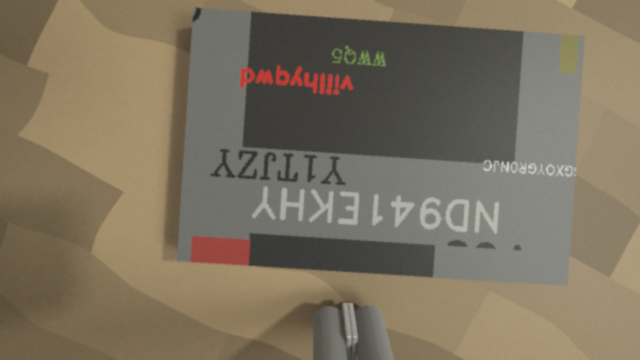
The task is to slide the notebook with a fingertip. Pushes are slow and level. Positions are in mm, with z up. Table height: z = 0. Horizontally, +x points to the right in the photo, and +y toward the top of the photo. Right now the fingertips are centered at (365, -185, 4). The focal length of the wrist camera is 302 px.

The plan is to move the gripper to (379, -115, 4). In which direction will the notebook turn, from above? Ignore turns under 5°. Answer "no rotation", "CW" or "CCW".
no rotation
